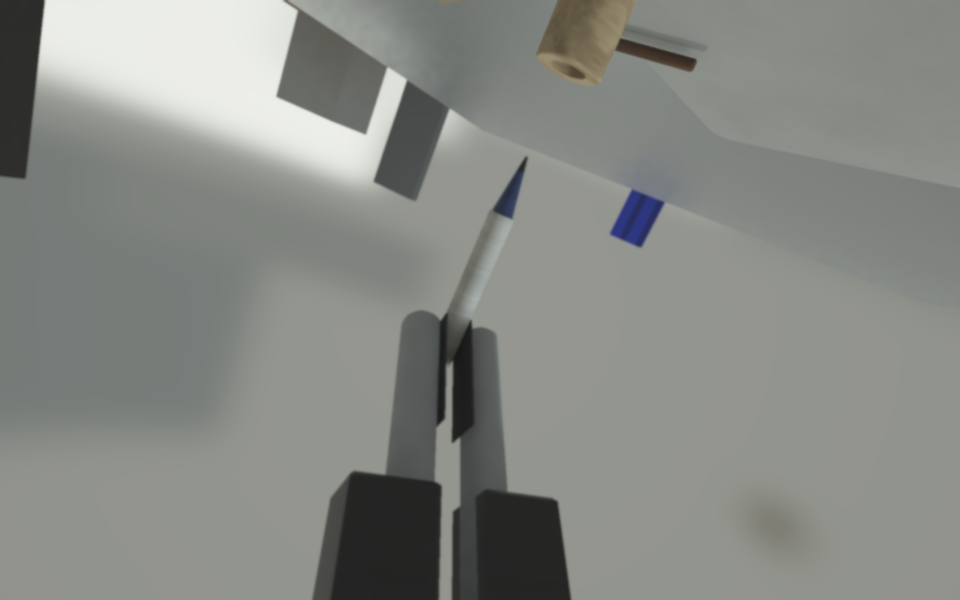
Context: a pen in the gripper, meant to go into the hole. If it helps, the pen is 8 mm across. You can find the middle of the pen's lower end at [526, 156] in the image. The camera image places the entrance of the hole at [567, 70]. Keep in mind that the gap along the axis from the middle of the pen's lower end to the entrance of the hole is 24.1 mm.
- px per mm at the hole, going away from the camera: 1.1
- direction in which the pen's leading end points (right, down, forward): [0.39, -0.88, -0.28]
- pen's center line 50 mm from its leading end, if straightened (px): [462, 309]
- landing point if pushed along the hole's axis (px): [563, 70]
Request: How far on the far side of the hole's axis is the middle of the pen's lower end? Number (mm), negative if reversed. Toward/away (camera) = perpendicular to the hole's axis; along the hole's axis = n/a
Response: 2.2
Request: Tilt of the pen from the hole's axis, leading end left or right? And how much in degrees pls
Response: 0°
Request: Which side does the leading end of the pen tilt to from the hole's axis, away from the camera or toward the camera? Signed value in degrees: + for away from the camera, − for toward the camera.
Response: -1
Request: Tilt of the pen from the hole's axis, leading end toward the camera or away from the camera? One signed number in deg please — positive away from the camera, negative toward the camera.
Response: -1
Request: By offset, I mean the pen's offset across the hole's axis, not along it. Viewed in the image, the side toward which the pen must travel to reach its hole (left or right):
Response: Right
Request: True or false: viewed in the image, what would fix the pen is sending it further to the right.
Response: True
